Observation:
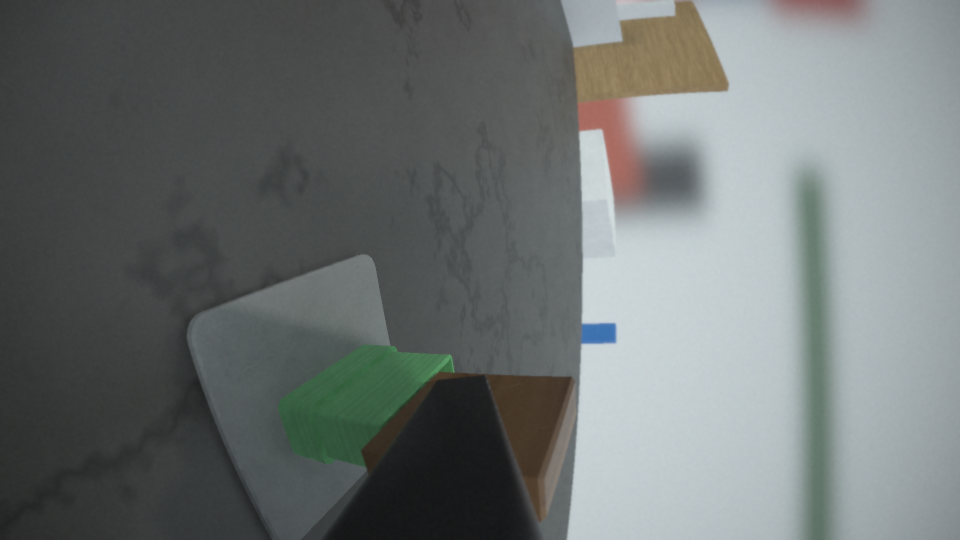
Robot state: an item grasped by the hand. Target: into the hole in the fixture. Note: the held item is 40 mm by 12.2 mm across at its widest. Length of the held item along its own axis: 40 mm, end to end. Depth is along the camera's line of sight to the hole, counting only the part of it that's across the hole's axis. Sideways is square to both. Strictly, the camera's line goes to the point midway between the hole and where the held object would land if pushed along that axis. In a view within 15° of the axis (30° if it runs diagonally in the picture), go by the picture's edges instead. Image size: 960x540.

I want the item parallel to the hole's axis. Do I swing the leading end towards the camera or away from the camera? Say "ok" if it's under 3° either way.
ok

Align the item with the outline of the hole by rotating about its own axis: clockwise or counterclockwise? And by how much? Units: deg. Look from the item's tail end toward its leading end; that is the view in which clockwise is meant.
0°

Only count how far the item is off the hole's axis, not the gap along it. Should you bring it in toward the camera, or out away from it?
Out away from it
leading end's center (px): (406, 425)
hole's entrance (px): (425, 408)
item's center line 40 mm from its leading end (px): (561, 440)
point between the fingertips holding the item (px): (468, 422)
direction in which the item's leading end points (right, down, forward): [-0.93, 0.05, 0.36]
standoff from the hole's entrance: 1.6 mm
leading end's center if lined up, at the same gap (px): (430, 409)
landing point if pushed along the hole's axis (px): (401, 424)
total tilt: 0°
